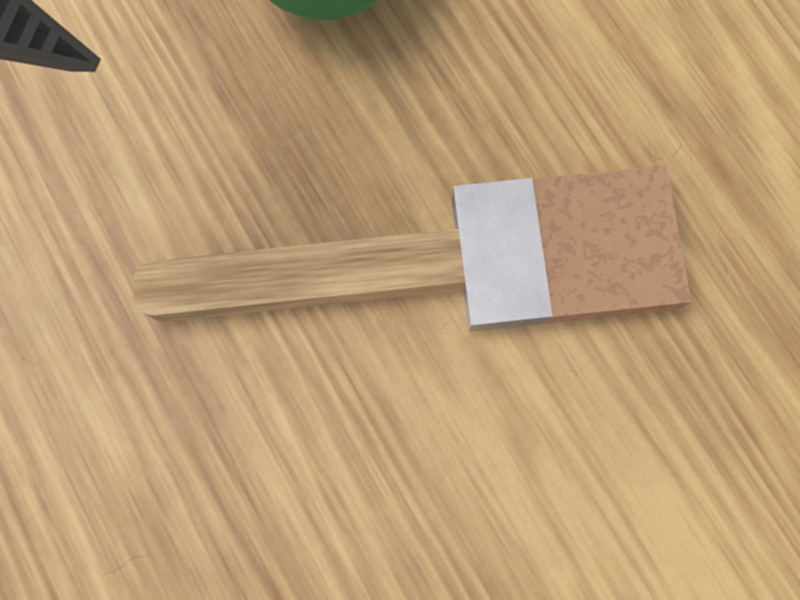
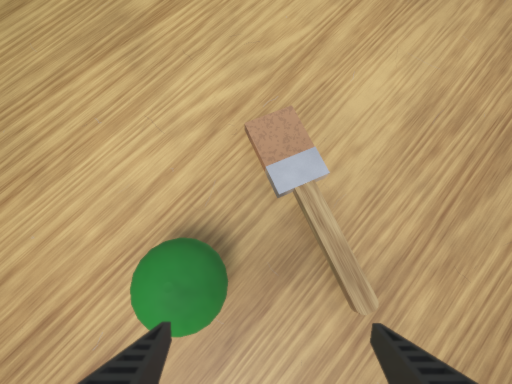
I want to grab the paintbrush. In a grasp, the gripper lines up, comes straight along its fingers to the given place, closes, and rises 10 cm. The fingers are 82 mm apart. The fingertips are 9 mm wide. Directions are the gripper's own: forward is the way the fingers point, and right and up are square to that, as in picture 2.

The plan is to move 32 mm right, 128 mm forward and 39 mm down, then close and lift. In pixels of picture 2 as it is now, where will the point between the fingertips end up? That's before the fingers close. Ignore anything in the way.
(294, 264)

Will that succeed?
No.

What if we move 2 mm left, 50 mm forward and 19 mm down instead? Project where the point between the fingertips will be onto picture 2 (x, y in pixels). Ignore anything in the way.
(261, 297)
